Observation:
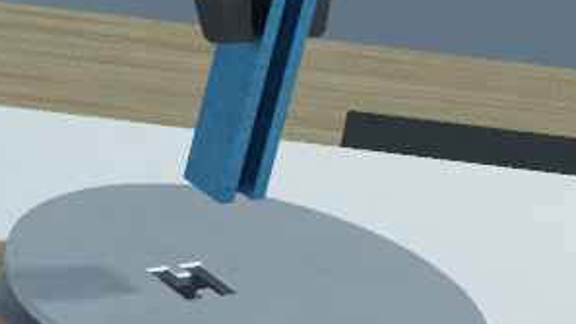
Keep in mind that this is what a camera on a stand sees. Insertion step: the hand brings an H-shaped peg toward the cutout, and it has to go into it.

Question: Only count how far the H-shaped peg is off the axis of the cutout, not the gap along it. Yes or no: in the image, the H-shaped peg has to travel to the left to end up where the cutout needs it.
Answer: Yes

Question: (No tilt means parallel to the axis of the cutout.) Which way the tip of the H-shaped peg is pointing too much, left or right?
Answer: It points too much to the left.

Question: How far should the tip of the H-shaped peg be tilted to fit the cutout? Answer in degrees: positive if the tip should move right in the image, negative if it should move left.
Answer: +2°

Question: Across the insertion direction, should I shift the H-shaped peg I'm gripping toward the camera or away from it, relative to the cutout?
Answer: I should shift it toward the camera.
